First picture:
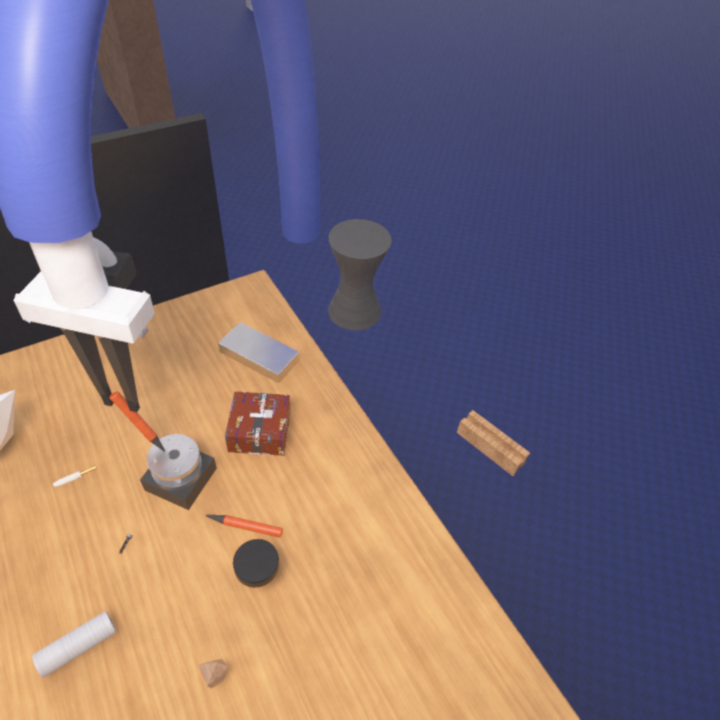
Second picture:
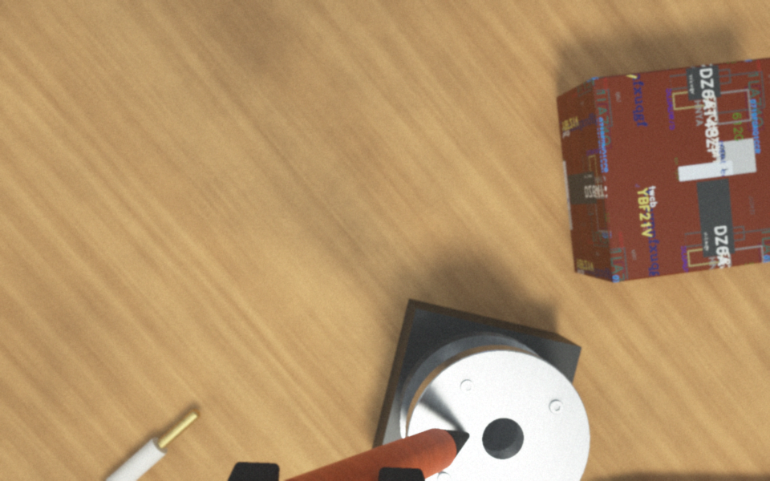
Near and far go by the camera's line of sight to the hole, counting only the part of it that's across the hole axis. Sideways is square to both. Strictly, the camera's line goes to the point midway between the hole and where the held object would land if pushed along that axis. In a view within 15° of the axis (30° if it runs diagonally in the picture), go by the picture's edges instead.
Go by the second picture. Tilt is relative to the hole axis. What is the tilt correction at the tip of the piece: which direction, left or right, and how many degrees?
Left, 31.1°
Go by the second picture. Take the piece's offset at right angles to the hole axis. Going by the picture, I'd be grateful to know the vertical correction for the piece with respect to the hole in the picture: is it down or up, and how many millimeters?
Down, 1.4 mm
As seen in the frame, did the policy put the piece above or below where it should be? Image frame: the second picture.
Above
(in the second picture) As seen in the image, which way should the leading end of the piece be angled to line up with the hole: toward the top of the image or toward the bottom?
top
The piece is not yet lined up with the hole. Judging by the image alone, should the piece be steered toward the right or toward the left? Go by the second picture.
Toward the right
